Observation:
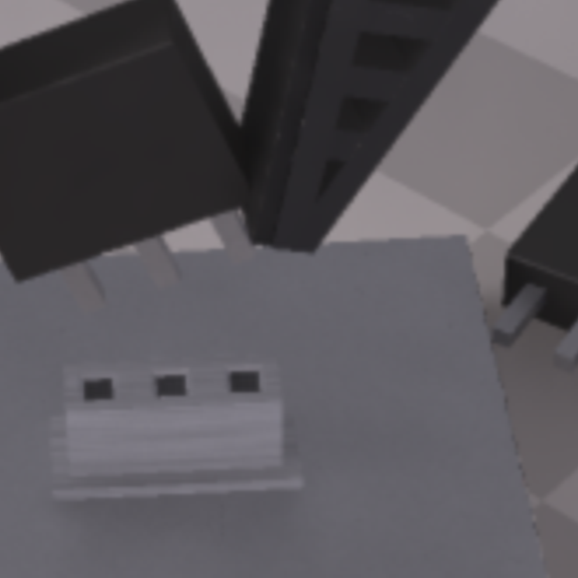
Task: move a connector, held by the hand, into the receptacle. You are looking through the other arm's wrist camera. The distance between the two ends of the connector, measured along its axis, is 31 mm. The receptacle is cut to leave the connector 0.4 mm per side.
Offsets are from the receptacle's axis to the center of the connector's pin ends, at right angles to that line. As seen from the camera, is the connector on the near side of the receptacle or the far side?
near

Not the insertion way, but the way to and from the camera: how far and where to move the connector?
9.8 mm farther from the camera

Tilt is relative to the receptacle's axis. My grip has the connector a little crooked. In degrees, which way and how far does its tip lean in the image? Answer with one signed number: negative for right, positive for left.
-20.5°

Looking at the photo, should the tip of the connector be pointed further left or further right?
It should be pointed further left.
